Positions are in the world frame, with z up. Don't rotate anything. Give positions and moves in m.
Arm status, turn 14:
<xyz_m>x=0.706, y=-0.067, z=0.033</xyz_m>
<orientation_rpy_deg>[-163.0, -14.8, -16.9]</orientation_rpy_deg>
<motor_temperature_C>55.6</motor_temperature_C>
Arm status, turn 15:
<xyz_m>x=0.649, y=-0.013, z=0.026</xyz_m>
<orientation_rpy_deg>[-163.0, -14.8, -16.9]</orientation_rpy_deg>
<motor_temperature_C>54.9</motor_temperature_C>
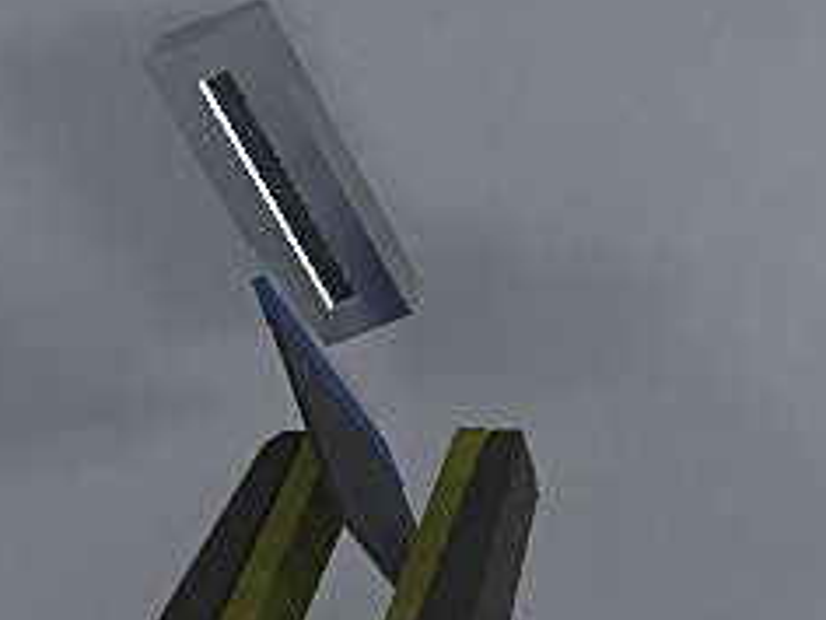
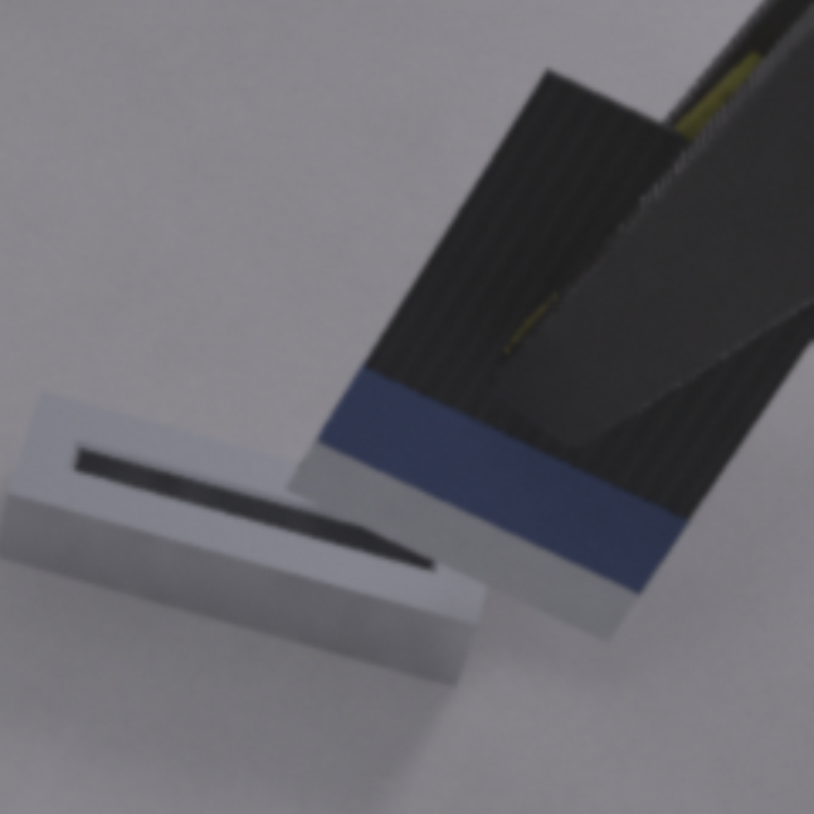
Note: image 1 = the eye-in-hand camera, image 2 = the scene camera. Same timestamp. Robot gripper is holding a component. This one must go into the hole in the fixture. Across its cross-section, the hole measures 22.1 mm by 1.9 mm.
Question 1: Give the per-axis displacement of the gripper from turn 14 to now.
x=-0.057, y=0.054, z=-0.007
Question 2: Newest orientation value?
[-163.0, -14.8, -16.9]
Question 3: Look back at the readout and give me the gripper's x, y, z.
x=0.649, y=-0.013, z=0.026
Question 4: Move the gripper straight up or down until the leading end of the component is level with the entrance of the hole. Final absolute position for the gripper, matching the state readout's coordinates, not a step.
x=0.649, y=-0.013, z=0.023
